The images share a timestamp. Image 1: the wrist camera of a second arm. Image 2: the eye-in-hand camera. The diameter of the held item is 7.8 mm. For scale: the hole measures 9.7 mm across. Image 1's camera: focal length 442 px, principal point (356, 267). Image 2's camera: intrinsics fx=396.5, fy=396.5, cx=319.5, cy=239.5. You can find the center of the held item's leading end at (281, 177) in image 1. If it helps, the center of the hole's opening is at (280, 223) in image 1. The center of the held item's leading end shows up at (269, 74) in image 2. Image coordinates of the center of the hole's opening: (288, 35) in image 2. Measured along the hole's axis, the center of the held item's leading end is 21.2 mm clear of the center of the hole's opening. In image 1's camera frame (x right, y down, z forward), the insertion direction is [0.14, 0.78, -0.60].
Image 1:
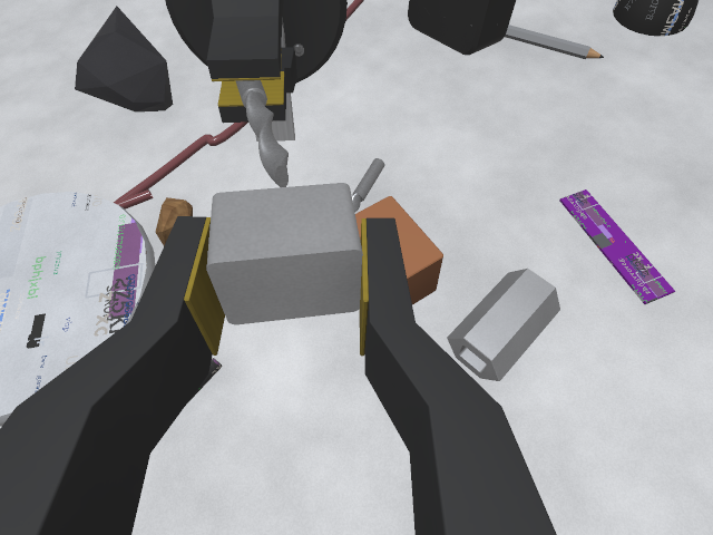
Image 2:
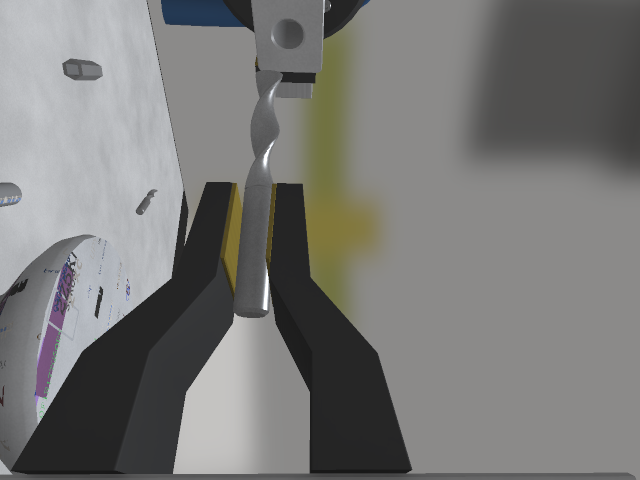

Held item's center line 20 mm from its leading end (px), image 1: (266, 133)
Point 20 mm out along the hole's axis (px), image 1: (277, 166)
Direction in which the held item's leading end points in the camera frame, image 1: [0.32, 0.75, -0.58]
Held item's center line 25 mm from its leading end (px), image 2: (263, 148)
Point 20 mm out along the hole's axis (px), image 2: (285, 74)
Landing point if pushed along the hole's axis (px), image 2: (273, 33)
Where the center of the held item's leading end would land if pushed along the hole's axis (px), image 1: (285, 236)
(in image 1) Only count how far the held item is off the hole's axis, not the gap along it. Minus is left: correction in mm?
-1 mm
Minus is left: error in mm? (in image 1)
1 mm
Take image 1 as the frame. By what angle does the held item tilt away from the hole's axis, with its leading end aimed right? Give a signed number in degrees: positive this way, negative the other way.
11
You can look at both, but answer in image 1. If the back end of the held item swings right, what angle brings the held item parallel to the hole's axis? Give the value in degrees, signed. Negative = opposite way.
11
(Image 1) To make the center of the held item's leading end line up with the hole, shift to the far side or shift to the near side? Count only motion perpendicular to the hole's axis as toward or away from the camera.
Near side
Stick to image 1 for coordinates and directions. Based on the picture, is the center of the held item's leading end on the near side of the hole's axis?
No
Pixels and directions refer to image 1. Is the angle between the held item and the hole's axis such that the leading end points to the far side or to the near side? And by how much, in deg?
Near side, 1°
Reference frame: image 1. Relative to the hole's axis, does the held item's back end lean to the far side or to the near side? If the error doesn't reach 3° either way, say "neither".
neither
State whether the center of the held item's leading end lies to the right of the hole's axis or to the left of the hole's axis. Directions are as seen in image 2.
Left
